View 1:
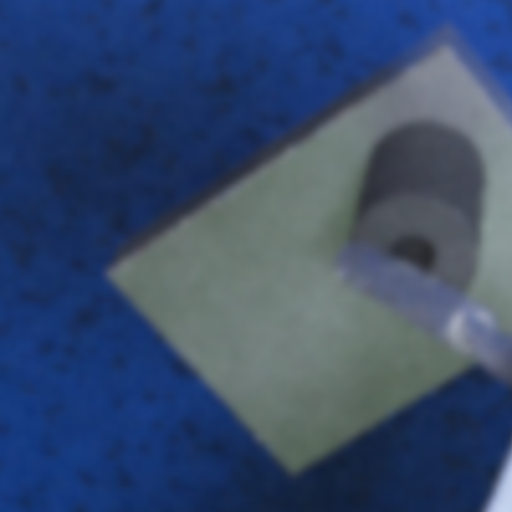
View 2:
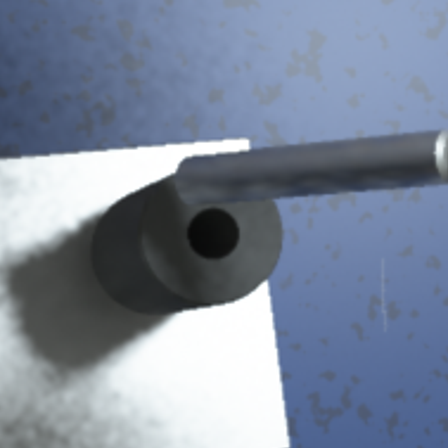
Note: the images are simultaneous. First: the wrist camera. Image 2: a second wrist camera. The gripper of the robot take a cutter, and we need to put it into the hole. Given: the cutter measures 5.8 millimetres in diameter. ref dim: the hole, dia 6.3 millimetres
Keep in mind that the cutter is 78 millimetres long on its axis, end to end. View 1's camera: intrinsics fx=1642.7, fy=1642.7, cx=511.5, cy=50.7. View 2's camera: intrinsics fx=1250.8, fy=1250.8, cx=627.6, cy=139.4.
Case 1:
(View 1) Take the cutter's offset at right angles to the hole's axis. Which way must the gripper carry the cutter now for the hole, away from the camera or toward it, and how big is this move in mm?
Away from the camera, 1.1 mm.
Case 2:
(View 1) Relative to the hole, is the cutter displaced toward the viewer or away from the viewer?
Toward the viewer
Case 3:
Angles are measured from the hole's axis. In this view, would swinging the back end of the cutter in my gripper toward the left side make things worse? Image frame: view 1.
No
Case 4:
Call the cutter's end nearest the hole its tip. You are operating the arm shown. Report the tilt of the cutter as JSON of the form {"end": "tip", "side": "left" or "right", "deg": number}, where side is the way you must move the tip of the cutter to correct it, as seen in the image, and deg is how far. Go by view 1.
{"end": "tip", "side": "right", "deg": 25}
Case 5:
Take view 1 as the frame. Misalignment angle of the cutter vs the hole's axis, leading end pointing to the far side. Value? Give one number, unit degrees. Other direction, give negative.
21
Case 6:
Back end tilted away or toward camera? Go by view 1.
toward
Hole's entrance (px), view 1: (413, 255)
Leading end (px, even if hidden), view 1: (354, 261)
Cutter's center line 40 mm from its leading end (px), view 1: (496, 344)
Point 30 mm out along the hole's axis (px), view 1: (392, 385)
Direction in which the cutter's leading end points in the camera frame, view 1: [-0.46, -0.11, 0.88]
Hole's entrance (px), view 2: (213, 233)
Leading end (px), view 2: (188, 180)
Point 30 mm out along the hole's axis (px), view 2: (307, 205)
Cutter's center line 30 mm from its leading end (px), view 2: (413, 159)
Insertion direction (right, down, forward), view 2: [-0.58, 0.16, 0.80]
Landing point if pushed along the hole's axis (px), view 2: (172, 187)
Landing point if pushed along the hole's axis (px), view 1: (360, 237)
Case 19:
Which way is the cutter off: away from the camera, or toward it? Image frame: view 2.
toward
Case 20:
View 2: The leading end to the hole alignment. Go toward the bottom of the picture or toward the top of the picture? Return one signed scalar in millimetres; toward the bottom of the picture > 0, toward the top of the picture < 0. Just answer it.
6.9
